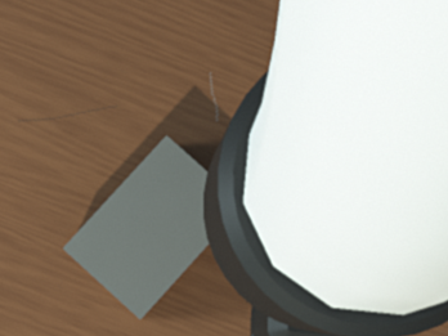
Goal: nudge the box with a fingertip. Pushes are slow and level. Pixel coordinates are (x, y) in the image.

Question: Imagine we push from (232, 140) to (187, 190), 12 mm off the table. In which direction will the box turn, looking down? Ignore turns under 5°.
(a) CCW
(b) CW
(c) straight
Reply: c
